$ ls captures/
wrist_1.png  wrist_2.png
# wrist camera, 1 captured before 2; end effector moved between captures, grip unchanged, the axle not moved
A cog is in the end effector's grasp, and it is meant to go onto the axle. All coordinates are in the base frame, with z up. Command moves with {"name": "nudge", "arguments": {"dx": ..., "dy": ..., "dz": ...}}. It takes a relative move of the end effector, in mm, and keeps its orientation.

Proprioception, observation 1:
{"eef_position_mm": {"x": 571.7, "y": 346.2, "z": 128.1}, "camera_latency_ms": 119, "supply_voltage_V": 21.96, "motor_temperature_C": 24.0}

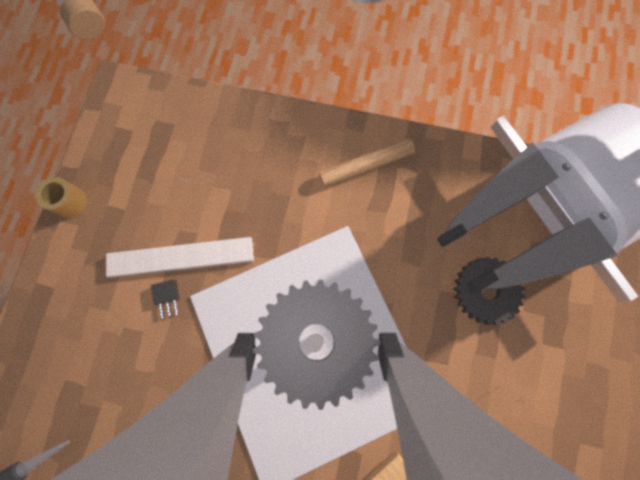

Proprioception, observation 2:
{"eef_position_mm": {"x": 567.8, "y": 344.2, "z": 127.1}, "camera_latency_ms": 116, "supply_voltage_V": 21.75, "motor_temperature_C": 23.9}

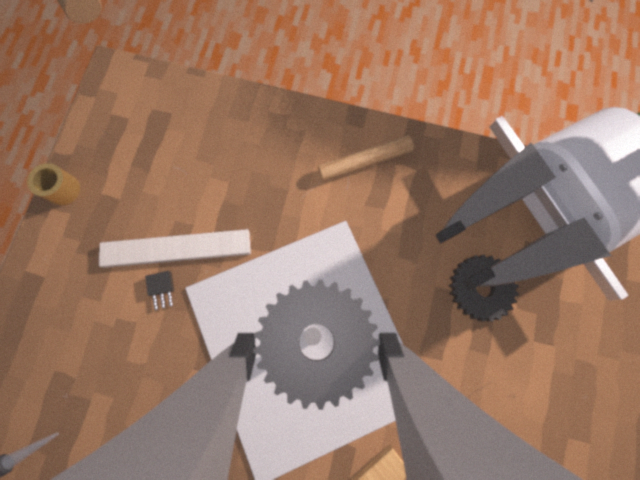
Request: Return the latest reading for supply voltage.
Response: 21.75 V
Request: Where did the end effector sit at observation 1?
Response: {"x": 571.7, "y": 346.2, "z": 128.1}
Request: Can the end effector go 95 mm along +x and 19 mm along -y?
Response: {"name": "nudge", "arguments": {"dx": 95.0, "dy": -19.0, "dz": 0.0}}
